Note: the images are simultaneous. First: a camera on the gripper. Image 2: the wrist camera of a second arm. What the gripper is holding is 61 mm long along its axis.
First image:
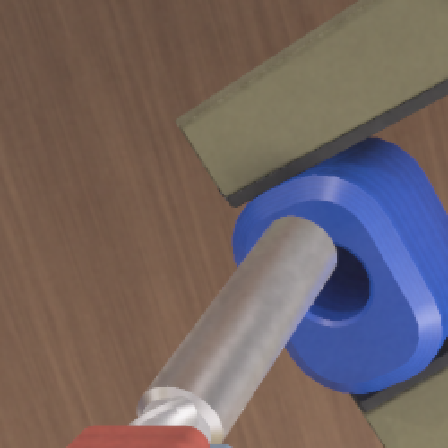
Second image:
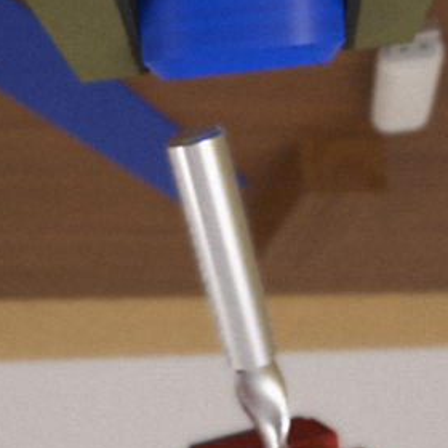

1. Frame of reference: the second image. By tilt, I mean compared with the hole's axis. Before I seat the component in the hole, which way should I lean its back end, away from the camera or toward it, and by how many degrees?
Toward the camera, by 8 degrees.

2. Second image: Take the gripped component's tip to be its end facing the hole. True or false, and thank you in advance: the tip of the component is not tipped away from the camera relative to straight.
True

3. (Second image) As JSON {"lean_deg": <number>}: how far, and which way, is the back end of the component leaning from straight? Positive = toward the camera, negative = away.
{"lean_deg": -8}

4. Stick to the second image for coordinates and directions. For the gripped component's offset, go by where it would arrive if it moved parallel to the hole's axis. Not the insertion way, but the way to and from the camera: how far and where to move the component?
2 mm farther from the camera

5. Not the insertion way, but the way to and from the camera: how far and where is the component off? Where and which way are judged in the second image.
2 mm too close to the camera

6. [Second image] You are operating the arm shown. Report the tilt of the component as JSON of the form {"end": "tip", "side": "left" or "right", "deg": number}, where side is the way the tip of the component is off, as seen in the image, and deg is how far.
{"end": "tip", "side": "left", "deg": 9}

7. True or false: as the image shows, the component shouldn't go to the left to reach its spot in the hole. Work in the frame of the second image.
True

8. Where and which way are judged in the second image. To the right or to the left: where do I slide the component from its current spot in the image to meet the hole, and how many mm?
To the right, 5 mm

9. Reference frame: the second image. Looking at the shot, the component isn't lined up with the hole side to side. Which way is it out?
Left
